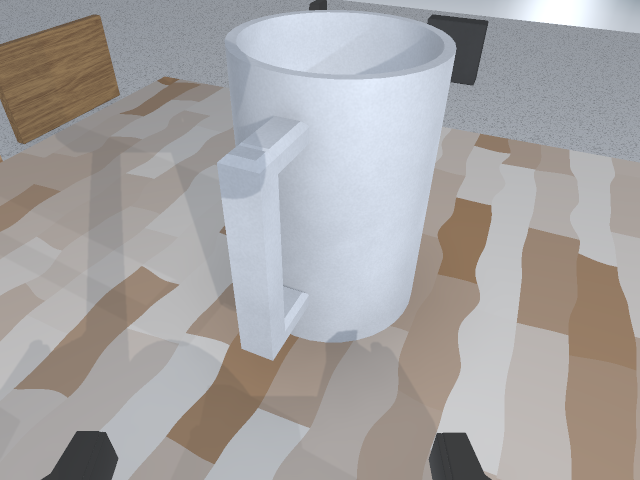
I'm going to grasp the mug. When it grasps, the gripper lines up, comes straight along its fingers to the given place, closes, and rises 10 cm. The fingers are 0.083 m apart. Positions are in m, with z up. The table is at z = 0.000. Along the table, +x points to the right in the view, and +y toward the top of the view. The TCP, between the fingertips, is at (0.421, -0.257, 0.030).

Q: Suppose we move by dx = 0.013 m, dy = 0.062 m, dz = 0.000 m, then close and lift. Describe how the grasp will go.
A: It's held firmly, and lifts cleanly.
